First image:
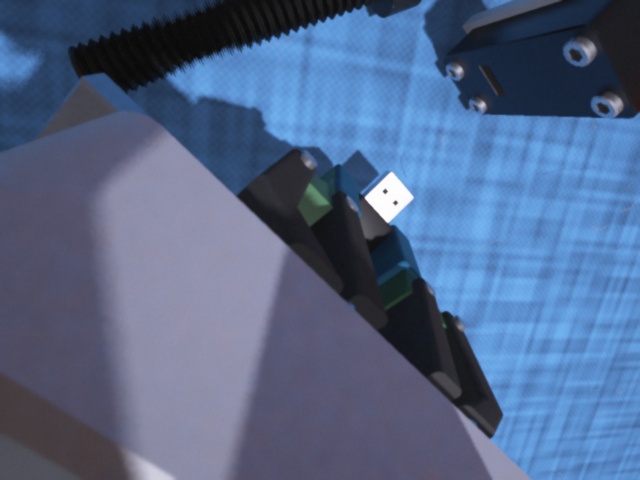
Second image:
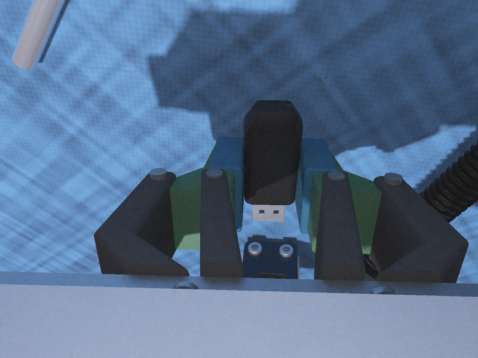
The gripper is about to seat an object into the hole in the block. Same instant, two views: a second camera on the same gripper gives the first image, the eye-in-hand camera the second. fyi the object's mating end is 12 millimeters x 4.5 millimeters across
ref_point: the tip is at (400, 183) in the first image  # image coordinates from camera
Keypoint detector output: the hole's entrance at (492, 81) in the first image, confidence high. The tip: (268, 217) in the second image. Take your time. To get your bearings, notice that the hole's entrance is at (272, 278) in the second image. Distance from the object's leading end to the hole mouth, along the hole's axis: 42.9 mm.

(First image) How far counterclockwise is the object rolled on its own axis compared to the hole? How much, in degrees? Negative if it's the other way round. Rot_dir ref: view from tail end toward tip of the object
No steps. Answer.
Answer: 3
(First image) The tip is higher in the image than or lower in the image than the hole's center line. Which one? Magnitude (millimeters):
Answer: lower, 3 mm
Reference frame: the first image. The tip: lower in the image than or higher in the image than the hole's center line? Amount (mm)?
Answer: lower, 3 mm
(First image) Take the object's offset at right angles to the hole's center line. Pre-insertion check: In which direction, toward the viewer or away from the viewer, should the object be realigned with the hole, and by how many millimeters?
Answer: Toward the viewer, 1 mm
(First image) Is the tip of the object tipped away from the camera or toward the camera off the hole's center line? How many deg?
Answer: 0°
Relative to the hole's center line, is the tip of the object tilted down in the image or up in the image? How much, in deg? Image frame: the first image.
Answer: 0°
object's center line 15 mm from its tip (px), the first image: (367, 216)
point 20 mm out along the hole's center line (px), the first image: (446, 125)
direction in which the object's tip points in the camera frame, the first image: [0.72, -0.70, -0.05]
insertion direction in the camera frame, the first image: [0.72, -0.69, -0.05]
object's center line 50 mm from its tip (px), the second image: (273, 106)
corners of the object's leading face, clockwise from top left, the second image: (252, 212), (283, 213), (284, 222), (252, 221)
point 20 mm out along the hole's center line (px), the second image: (274, 252)
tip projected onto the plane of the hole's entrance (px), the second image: (265, 277)
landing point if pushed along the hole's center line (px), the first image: (498, 89)
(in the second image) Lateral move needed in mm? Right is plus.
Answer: 3 mm
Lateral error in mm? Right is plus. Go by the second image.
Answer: -3 mm
